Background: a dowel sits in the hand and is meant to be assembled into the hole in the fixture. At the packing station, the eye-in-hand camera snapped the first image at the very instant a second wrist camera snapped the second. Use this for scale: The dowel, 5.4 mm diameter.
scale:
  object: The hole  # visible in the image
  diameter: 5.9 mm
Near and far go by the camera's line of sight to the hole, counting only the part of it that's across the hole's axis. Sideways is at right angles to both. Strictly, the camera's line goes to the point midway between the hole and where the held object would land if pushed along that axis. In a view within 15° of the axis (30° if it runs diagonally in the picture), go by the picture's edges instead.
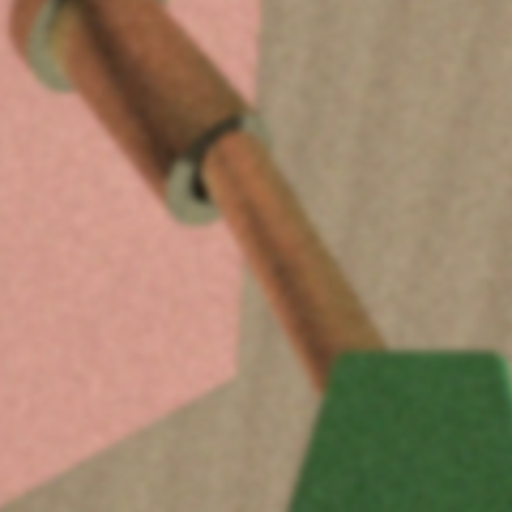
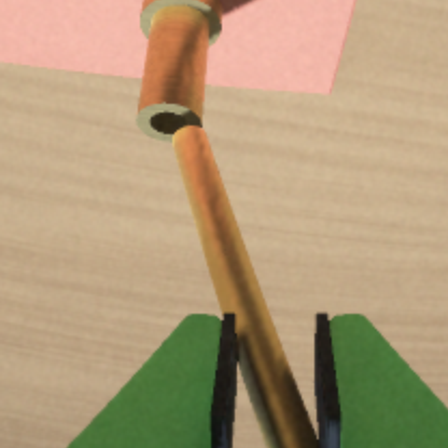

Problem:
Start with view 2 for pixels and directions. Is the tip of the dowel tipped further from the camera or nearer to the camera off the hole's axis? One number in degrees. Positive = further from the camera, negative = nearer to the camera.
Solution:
16

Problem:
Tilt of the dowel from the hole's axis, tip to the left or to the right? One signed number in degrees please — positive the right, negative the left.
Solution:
-14

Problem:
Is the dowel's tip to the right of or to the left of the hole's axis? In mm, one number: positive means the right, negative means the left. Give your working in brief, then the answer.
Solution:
Tip at (189, 138), hole at (168, 123)
Gap along the axis ≈ 2.9 mm
Pushed straight in, it lands at (190, 123)
Its miss has a component of 21.4 px to the right
Scale that way ≈ 6.54 px/mm
Offset = 21.4 / 6.54 = 3.3 mm
=> 3.3

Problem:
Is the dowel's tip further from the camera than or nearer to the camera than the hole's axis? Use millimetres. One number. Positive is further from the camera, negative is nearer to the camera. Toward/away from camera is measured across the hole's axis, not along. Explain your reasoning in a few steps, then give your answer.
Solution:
View 2: tip at (189, 138), hole at (168, 123)
View 1: tip at (234, 163), hole at (220, 170)
Let g be the gap along the axis, d the offset away from view 2's camera, and s the offset to the right in view 2
s ≈ 3.3 mm
In view 2 it looks 1.9 mm out along the axis: 0.81 g + 0.58 d - 0.01 s = 1.9
In view 1 it looks 1.1 mm across the axis (right is positive): 0.84 d + 0.54 s = 1.1
Solving: g = 3.0 mm, d = -0.8 mm
=> -0.8
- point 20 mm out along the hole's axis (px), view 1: (364, 347)
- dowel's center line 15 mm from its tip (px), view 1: (294, 267)
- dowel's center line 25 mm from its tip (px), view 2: (228, 261)
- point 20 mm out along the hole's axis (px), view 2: (156, 238)
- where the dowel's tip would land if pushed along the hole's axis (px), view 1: (215, 140)
